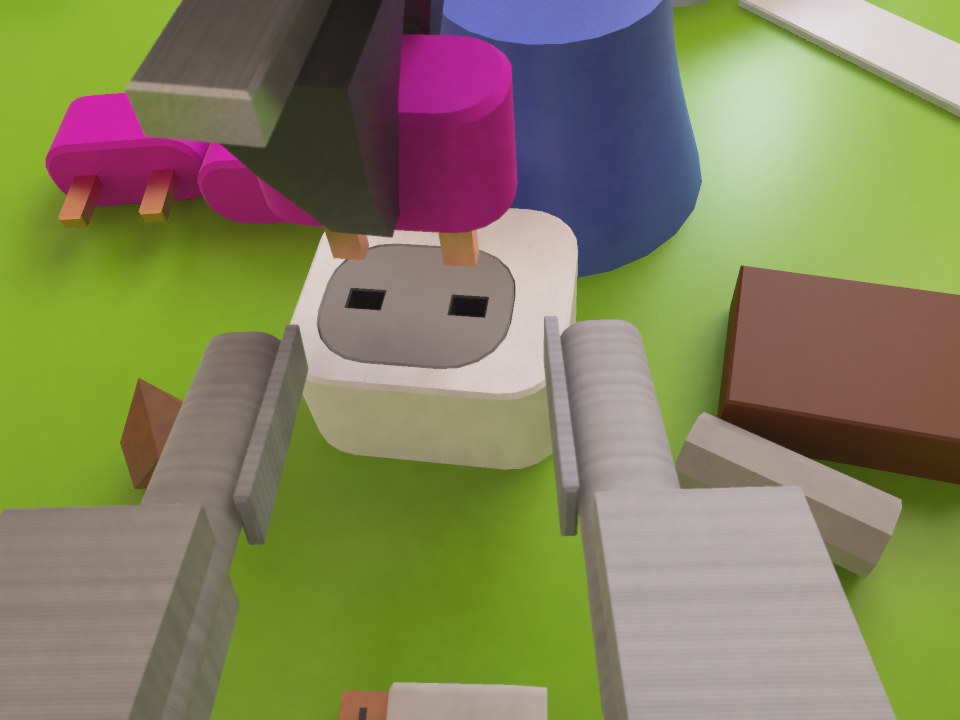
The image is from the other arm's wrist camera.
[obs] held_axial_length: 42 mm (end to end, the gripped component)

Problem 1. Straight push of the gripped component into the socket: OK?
Yes. It's lined up and straight, so guide it straight in.
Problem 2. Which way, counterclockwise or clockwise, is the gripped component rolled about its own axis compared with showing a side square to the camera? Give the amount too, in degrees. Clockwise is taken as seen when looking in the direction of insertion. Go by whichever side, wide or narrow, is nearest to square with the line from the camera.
clockwise, 21 degrees
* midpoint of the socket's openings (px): (416, 302)
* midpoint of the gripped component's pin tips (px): (406, 256)
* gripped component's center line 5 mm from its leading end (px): (402, 238)
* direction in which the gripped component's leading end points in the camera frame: [0.08, 0.59, 0.80]
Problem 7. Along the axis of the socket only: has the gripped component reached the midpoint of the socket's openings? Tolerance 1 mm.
no
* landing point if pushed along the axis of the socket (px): (416, 302)
